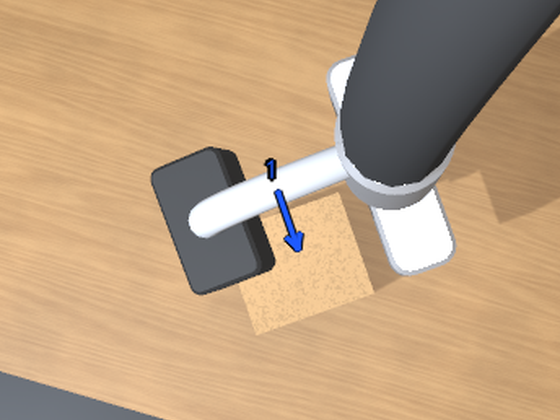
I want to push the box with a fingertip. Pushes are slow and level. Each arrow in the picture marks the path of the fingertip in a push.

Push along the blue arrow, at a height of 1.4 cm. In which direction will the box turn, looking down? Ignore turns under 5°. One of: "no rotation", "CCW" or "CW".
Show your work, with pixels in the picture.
The push goes from (278, 192) to (297, 248).
In the picture, it goes mostly down.
The center of mass is at (301, 264).
The push's line passes through the center of mass.
Pushing down, through the center of mass, slides it with almost no turn.
Answer: no rotation
